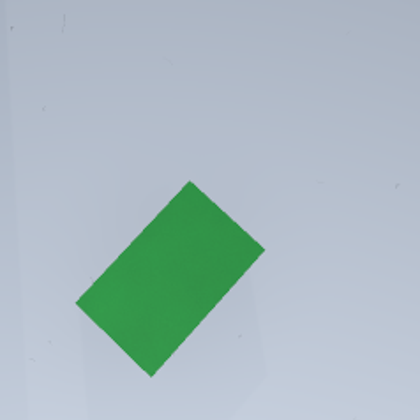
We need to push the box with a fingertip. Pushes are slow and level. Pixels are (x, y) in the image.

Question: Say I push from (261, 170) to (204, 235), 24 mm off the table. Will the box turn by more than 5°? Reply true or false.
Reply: false
